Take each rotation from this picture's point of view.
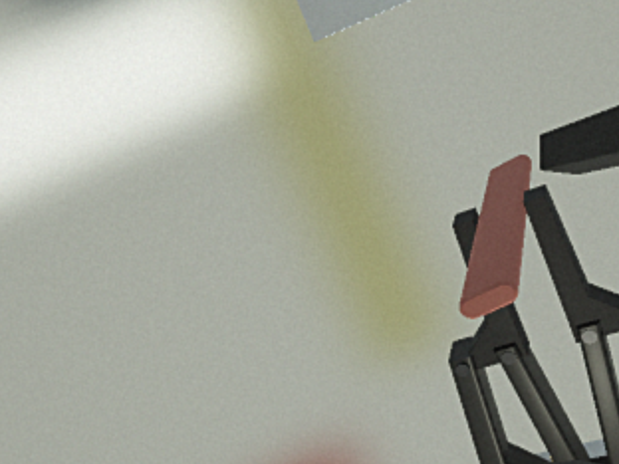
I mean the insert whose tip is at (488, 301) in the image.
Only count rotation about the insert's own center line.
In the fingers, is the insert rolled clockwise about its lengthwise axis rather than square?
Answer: no
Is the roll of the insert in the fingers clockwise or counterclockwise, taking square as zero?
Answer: counterclockwise
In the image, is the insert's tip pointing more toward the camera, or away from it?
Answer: toward
